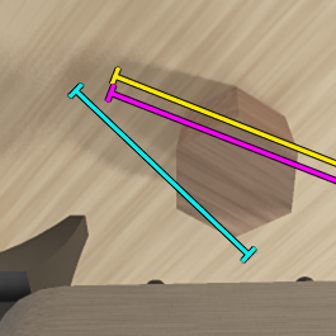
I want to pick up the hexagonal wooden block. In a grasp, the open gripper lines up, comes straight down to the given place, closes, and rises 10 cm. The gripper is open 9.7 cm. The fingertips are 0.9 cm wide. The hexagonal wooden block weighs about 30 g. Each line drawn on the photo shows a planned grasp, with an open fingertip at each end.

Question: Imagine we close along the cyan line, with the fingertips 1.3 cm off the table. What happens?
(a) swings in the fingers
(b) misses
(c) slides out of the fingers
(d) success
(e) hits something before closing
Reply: c
